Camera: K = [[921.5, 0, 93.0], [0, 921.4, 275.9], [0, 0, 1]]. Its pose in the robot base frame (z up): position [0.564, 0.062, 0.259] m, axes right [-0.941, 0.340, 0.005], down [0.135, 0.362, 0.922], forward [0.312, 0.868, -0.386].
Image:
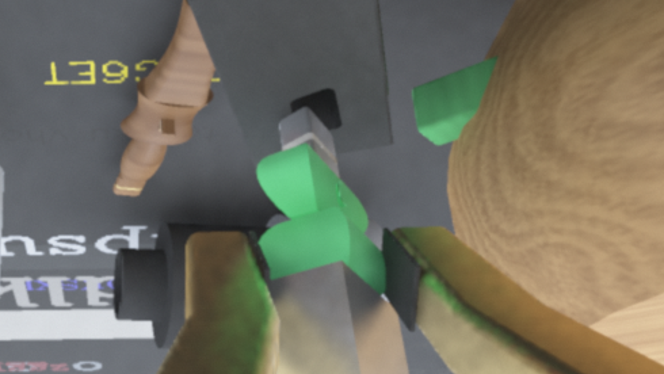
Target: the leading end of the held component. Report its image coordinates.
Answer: [303, 126]

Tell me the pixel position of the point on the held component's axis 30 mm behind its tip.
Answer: [333, 308]

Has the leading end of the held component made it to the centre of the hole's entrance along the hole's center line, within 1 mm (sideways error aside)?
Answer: Yes

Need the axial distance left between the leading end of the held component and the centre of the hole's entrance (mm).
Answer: 0.5 mm

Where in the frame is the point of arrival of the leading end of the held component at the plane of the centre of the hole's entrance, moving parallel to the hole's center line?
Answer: [303, 123]

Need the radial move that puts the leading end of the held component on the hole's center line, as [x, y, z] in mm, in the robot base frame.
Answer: [-2.2, -2.5, 0.0]

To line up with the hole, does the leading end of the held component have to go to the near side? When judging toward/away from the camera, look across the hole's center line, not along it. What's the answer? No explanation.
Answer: Yes

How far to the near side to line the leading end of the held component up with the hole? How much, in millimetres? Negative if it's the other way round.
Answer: +2.7

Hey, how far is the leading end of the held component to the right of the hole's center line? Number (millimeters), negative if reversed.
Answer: -2.0

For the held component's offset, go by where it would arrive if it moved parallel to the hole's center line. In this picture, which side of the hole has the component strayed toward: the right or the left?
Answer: It has strayed toward the left.

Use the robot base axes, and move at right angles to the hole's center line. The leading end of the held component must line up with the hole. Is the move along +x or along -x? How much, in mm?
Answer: -x, 2.2 mm

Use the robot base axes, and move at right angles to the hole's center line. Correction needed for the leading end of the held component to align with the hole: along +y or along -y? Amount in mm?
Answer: -y, 2.5 mm

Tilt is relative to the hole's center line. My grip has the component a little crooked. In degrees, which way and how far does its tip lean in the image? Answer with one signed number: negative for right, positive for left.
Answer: 3°

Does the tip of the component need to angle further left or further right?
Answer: Further right

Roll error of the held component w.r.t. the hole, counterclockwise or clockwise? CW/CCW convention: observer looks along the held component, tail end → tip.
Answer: Counterclockwise

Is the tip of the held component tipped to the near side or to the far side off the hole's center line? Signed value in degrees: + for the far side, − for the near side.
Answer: 0
